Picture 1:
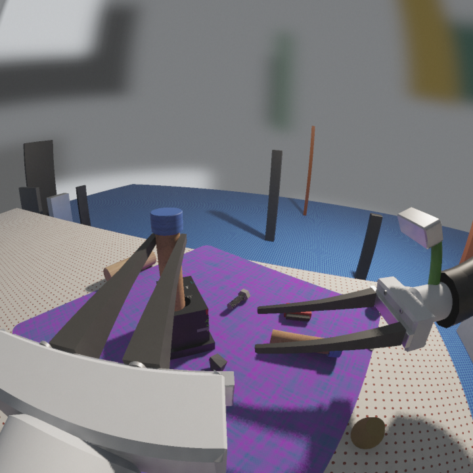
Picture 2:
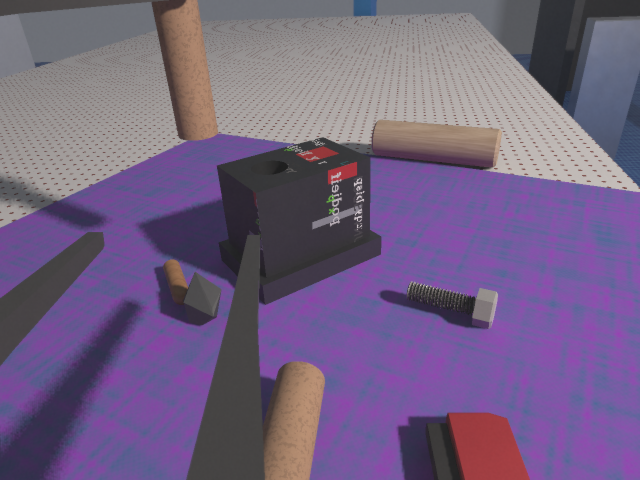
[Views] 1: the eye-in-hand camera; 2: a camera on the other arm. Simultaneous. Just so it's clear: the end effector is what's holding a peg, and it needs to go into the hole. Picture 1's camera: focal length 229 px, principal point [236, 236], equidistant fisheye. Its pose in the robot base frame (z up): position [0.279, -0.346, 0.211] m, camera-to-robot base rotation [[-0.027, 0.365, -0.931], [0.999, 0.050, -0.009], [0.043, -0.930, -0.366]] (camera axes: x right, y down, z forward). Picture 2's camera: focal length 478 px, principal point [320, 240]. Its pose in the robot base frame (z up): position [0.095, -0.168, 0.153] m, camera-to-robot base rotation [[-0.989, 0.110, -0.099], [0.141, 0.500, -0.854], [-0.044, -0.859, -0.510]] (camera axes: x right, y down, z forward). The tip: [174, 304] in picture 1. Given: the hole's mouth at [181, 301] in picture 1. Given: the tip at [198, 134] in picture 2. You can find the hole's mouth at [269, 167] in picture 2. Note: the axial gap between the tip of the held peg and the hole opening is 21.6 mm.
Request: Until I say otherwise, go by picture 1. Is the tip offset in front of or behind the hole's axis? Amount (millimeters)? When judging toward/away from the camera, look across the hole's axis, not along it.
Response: 31.7 mm in front

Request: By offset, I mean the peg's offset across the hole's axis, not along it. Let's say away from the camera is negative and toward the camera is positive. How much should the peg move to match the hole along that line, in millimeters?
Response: -31.7 mm
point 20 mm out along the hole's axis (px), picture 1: [180, 286]
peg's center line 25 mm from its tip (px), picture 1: [171, 281]
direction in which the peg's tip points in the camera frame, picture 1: [-0.04, 0.93, 0.37]
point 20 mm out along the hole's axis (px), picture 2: [265, 129]
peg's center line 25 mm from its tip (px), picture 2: [188, 80]
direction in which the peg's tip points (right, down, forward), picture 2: [0.04, 0.86, 0.51]
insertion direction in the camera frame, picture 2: [0.04, 0.86, 0.51]
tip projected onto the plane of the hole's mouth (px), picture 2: [205, 175]
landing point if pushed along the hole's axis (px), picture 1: [177, 322]
